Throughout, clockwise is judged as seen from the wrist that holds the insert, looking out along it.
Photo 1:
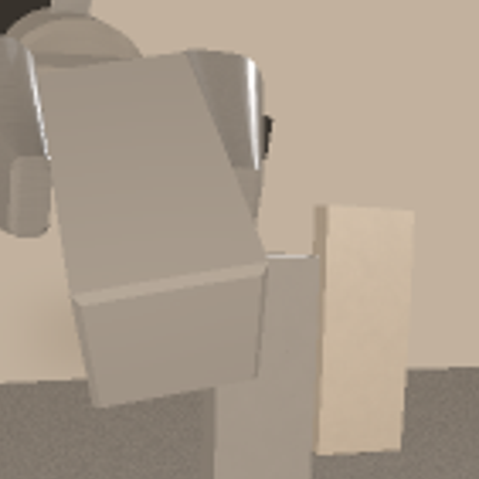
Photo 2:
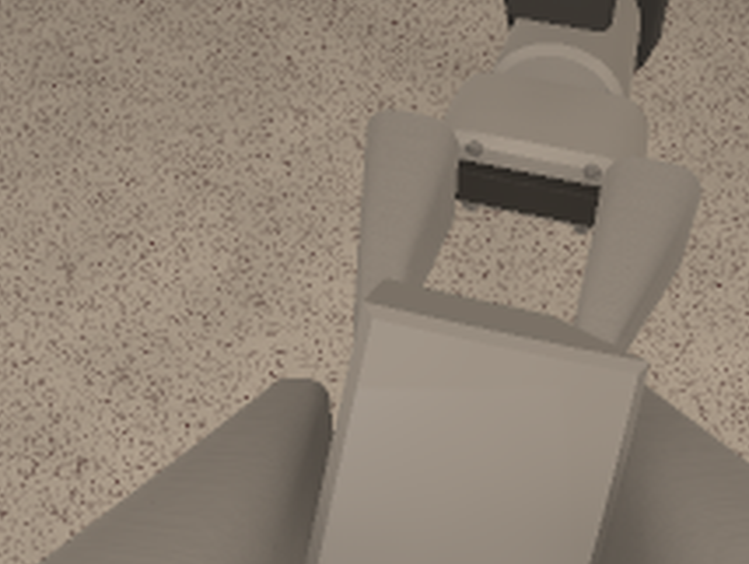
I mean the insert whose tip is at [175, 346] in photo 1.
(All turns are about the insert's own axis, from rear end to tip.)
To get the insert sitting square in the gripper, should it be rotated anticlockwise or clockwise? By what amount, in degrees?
anticlockwise, 13 degrees
